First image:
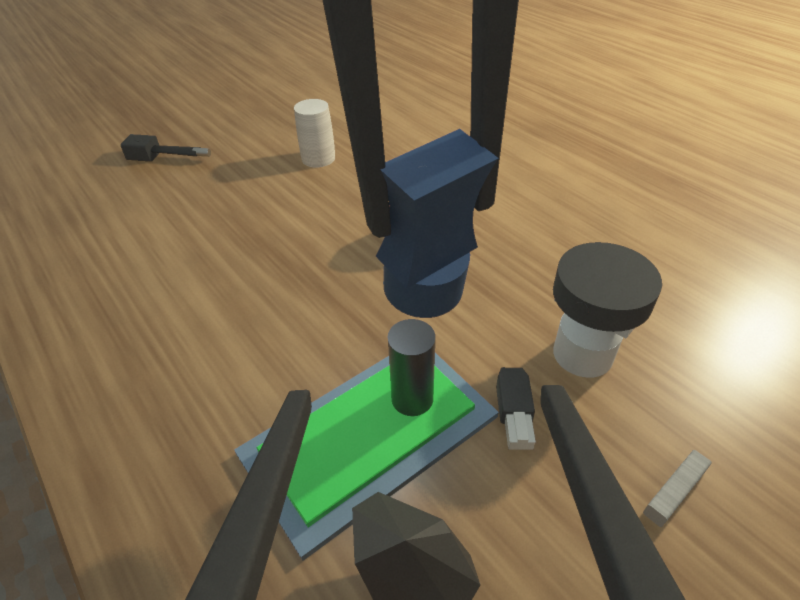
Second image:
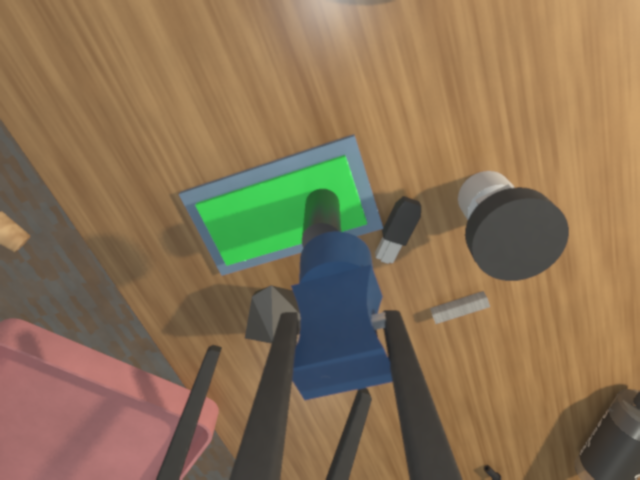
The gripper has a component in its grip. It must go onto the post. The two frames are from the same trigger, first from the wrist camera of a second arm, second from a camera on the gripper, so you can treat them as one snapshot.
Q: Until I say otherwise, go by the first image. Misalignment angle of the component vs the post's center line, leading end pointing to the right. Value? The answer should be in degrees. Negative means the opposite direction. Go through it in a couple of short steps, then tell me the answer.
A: Leading end at (423, 286)
50 mm back along its center line: (434, 192)
If it were straight, that would be at (423, 180)
The difference has a component of 10.4 px to the right
At about 2.96 px/mm, that's 10.4 / 2.96 = 3.5 mm
Its rear end leans asin(3.5 / 50) = 4° that way, so its leading end points to the left
Answer: -4
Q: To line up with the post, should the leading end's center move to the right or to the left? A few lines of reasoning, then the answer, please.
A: Leading end at (423, 286), post at (411, 336)
Gap along the axis ≈ 24.4 mm
Pushed straight on, it lands at (422, 326)
Its miss has a component of 11.3 px to the right
Scale that way ≈ 2.31 px/mm
Offset = 11.3 / 2.31 = 4.9 mm
Answer: left
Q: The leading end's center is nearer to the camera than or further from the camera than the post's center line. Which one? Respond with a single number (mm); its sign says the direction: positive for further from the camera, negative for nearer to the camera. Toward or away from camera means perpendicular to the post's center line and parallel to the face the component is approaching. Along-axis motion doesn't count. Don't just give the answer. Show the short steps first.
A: The first image: leading end at (423, 286), post at (411, 336)
The second image: leading end at (335, 259), post at (321, 241)
Let g be the gap along the axis, d the offset away from the first image's camera, and s the offset to the right in the first image
s ≈ 4.9 mm
In the first image it looks 20.4 mm out along the axis: 0.66 g + 0.75 d - 0.01 s = 20.4
In the second image it looks 8.4 mm out along the axis: 0.48 g - 0.83 d + 0.28 s = 8.4
Solving: g = 24.5 mm, d = 5.7 mm
Answer: +5.7
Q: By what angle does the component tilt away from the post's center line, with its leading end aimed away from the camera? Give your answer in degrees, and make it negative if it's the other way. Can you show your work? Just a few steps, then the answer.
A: If it were straight, the component would be seen about 46° from end-on
It's seen about 39° from end-on
Its rear end leans 46 - 39 = 7° nearer to the camera, so its leading end points further from the camera
Answer: +7
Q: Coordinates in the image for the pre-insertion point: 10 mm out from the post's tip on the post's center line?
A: (411, 320)
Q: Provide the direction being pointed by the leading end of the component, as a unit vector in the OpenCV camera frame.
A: [-0.04, 0.61, 0.79]
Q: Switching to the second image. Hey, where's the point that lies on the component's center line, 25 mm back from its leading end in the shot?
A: (337, 298)
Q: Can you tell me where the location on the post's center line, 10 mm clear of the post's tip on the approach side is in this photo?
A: (321, 251)
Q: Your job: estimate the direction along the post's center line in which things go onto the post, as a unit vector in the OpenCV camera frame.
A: [0.01, -0.48, 0.88]
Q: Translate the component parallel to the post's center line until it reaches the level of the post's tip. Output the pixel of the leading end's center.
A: (334, 234)
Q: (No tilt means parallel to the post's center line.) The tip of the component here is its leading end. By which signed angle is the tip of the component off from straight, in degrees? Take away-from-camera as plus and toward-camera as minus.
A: -8°
